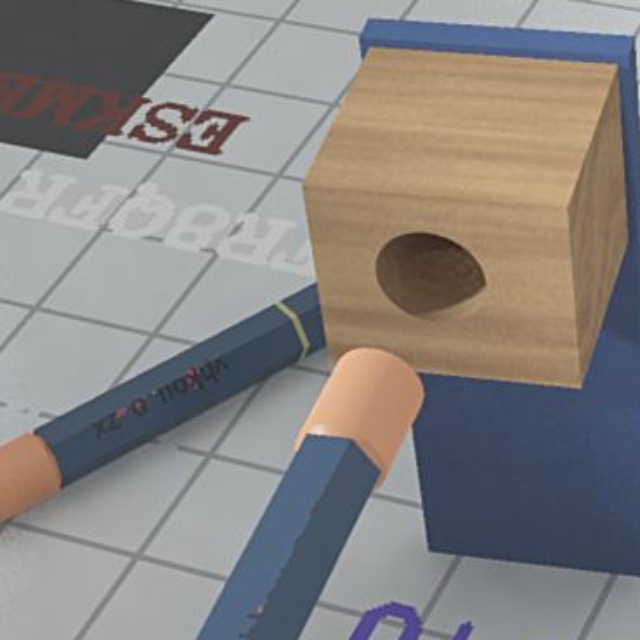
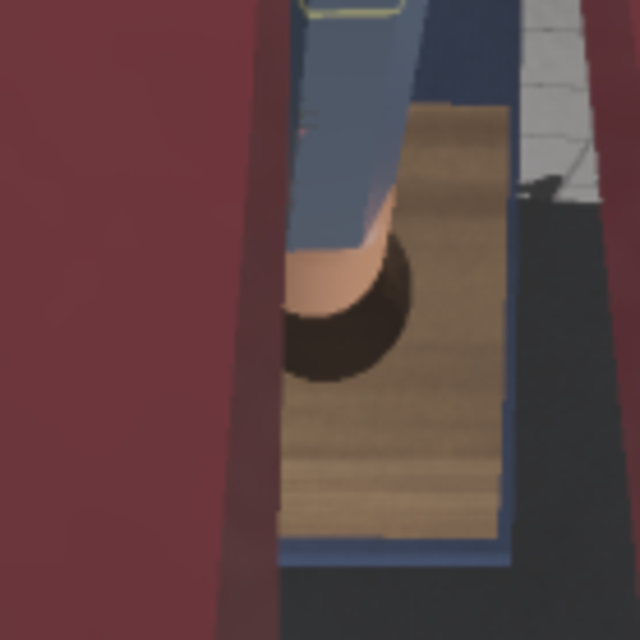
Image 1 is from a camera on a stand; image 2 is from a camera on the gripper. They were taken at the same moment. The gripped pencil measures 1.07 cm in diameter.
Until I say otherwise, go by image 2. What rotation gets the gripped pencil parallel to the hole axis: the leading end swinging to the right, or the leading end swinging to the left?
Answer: Right
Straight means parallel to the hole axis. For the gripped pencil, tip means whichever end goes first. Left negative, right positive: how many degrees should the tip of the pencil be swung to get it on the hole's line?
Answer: 4.1°
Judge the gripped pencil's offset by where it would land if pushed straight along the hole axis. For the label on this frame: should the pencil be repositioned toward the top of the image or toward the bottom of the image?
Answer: Top
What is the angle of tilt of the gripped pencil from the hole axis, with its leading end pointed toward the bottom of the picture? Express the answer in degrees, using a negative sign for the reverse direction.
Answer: 0.6
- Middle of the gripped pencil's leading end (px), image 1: [382, 378]
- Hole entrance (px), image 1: [430, 278]
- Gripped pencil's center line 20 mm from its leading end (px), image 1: [320, 499]
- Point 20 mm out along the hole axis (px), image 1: [386, 386]
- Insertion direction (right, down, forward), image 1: [0.23, -0.61, 0.76]
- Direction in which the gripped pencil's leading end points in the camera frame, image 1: [0.30, -0.61, 0.73]
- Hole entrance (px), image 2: [329, 291]
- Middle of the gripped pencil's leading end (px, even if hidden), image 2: [316, 246]
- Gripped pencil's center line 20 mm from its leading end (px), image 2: [326, 161]
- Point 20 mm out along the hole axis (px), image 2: [321, 219]
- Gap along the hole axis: 21.3 mm
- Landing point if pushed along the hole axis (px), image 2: [325, 322]
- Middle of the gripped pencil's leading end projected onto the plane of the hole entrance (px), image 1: [430, 262]
